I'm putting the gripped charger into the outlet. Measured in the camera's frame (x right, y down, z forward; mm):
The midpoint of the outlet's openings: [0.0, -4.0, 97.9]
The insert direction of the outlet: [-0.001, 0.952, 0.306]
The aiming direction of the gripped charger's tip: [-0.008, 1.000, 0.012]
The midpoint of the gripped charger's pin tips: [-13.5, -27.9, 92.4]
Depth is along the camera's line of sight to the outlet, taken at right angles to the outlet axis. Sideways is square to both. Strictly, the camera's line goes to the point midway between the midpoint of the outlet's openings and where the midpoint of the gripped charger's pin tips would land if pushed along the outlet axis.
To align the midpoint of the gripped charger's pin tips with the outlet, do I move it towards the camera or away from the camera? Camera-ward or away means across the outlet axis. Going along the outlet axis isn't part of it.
towards

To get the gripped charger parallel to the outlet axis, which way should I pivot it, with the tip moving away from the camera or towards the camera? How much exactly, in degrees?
away, 17°

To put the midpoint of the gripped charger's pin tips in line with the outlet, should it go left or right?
right

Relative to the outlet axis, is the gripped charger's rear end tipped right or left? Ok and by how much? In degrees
right, 2°
